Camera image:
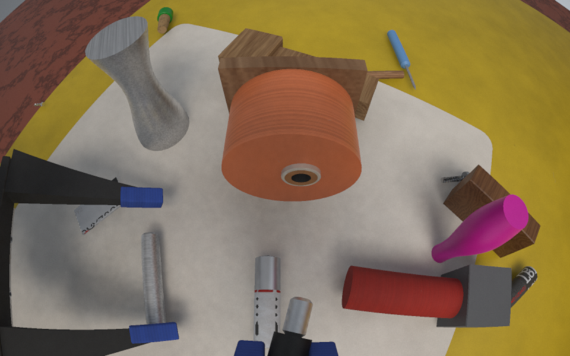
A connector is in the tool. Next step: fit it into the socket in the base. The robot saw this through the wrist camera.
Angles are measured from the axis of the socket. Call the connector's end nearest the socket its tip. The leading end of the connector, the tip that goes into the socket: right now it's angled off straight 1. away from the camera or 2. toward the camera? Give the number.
1
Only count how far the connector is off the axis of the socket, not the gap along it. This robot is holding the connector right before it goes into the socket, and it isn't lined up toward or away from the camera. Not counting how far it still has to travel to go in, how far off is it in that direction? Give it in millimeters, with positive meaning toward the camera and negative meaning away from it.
+5.0 mm
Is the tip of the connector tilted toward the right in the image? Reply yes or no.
yes
